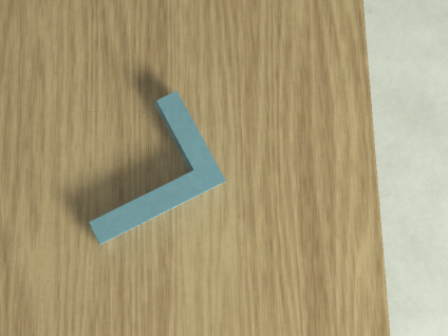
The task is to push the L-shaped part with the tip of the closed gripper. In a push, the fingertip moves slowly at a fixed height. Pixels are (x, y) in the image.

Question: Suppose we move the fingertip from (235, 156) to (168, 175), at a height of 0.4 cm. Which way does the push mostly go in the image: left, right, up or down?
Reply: left

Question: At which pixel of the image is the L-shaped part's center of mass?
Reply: (166, 176)

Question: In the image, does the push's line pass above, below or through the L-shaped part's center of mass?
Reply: Through it

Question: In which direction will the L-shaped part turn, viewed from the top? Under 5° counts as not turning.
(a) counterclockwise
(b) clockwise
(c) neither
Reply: c
